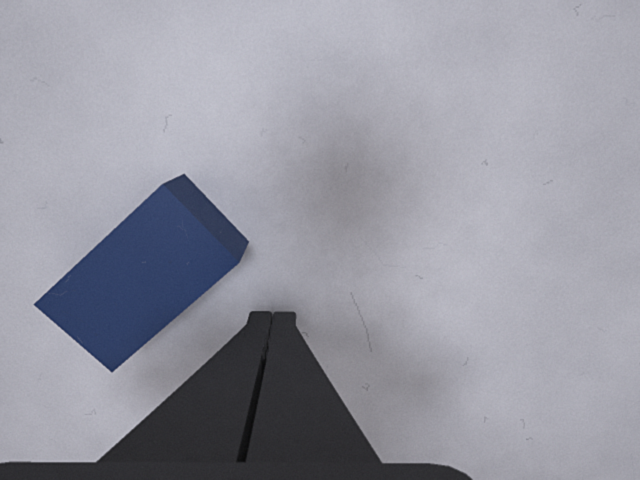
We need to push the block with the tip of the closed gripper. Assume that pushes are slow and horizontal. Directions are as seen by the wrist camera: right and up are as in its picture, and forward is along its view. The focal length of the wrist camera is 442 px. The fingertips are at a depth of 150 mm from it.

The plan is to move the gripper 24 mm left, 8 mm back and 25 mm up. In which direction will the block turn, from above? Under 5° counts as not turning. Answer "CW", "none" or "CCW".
CCW

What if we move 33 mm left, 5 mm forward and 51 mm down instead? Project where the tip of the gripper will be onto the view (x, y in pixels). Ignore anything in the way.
[179, 467]

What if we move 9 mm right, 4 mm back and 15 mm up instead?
[299, 281]

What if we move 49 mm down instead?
[272, 469]
